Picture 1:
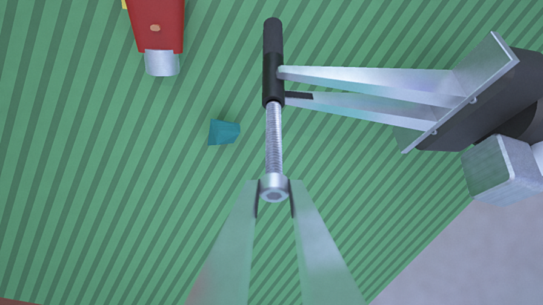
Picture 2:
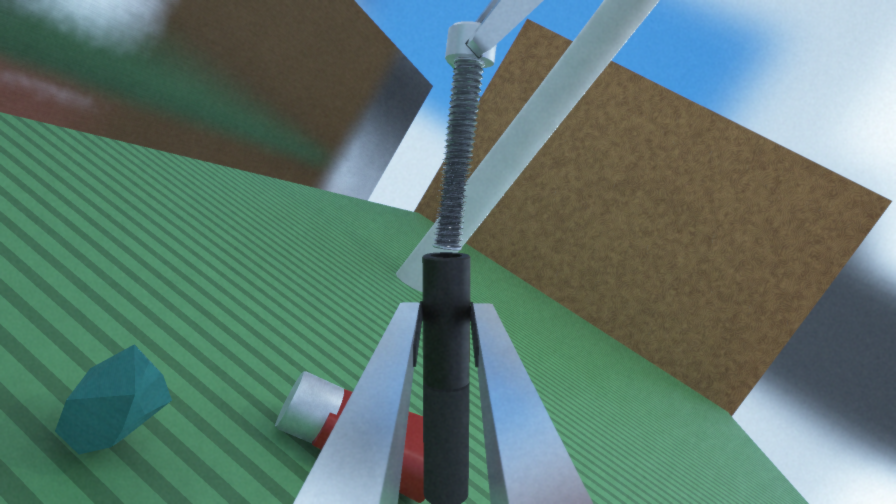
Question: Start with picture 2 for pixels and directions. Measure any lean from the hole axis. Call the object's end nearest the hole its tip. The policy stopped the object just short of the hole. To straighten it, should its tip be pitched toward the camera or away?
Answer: Its tip should be pitched away from the camera.
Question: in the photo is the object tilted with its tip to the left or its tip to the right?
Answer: left
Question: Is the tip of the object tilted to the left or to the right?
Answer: The tip is tilted to the left.
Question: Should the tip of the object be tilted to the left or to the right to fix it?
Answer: The tip should be tilted to the right.
